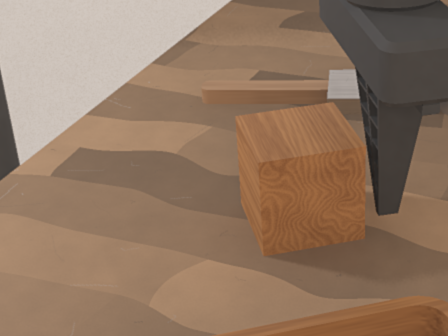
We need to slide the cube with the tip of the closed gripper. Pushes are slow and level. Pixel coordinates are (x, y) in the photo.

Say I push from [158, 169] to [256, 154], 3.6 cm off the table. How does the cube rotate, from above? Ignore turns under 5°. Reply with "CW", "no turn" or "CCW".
CW
